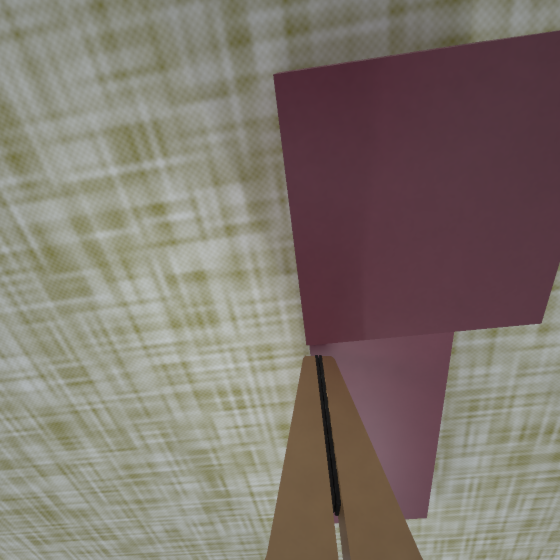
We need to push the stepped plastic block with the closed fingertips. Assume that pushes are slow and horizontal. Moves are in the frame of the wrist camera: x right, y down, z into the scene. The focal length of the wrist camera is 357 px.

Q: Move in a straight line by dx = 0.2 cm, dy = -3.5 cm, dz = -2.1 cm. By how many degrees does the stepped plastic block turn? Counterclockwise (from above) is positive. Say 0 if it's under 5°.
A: -9
